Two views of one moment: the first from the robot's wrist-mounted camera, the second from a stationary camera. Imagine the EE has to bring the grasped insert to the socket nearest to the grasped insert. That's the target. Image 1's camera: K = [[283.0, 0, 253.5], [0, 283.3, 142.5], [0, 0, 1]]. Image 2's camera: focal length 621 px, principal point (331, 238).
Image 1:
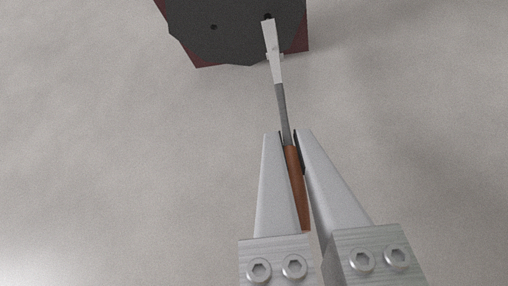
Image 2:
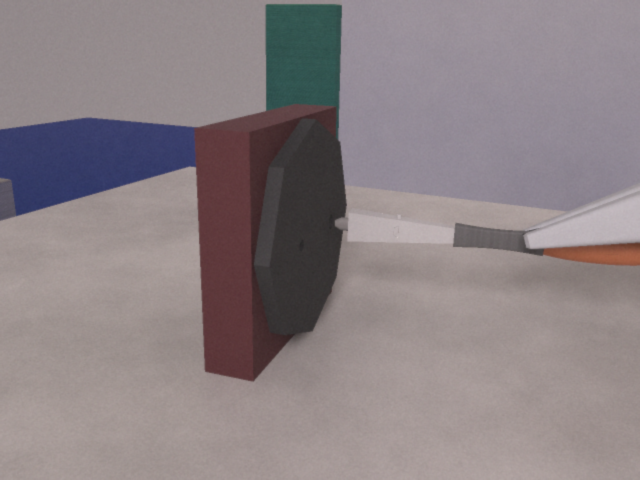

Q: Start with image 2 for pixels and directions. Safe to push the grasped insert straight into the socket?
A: Not yet. Tilt the grasped insert's tail end 5° closer to the camera, pivoting on its tip. Then slide it straight in.

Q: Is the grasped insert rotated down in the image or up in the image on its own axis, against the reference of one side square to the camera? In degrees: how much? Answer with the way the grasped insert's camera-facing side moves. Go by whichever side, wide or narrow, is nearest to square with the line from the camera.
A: Can't tell exactly from this view: probably between 3° down and 39° down. I'd look again from closer, or from another side.

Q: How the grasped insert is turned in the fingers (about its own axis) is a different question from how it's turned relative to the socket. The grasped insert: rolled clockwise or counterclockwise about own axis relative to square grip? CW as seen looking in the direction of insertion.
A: counterclockwise
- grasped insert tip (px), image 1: (268, 20)
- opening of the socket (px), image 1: (267, 17)
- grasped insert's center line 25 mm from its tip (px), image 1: (274, 61)
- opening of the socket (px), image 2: (330, 221)
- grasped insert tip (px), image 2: (335, 223)
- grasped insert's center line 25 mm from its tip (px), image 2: (408, 230)
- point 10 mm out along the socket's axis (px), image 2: (359, 225)
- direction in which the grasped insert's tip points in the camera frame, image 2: [-0.97, -0.10, 0.21]
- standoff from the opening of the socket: 1.6 mm
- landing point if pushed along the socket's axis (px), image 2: (330, 222)
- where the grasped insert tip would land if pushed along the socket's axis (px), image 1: (267, 17)
